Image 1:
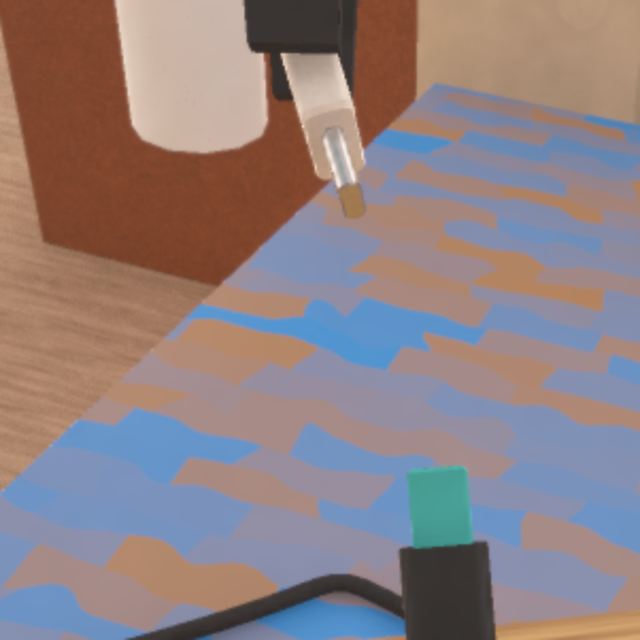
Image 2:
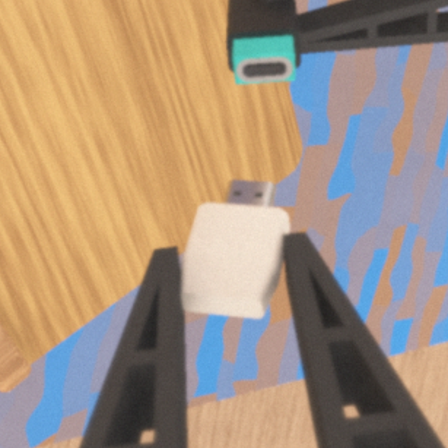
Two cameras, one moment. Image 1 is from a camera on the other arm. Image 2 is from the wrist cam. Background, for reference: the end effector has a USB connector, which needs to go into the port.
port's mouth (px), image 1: (436, 469)
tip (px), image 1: (353, 202)
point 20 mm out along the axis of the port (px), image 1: (421, 281)
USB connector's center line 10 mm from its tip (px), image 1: (328, 121)
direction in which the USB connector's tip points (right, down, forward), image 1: [0.30, 0.94, -0.18]
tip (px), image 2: (252, 184)
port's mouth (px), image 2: (264, 69)
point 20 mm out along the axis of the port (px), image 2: (266, 121)
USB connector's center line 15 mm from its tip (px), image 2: (234, 254)
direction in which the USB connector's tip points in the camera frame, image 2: [0.18, -0.69, 0.71]
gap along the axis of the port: 29.5 mm
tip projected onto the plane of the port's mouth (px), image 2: (251, 100)
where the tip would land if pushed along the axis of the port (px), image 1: (376, 475)
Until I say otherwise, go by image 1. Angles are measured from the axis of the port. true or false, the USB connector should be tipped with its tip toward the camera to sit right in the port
false
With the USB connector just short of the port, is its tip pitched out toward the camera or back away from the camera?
Out toward the camera
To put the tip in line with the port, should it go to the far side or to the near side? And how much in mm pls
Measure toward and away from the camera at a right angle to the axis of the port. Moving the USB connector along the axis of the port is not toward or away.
3.1 mm to the near side
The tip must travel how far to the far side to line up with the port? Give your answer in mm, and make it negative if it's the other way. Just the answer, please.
-3.1
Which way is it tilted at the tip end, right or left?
right
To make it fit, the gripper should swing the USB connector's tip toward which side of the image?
Left
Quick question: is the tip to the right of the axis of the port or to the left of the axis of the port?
left
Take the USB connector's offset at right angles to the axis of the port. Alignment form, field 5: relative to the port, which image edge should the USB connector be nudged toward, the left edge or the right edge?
Right edge
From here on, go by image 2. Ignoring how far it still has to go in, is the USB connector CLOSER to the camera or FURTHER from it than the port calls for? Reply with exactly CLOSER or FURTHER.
FURTHER
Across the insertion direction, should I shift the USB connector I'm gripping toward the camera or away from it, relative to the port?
I should shift it toward the camera.
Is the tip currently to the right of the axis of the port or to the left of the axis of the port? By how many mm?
2.6 mm left
